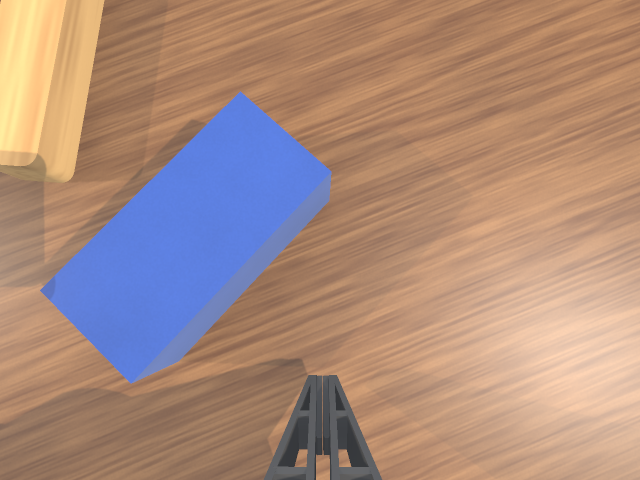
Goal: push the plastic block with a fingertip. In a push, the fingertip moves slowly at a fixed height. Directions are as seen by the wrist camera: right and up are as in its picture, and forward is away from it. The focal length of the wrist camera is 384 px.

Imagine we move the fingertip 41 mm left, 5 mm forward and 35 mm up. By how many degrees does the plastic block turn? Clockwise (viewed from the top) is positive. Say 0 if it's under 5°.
19

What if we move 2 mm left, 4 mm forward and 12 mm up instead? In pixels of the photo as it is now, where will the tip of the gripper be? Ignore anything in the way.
[317, 343]

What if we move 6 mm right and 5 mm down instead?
[342, 399]

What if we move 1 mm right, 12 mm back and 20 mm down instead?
[324, 467]

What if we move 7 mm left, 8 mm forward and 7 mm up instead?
[302, 354]

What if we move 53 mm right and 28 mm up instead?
[488, 296]

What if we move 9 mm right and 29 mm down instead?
[351, 475]
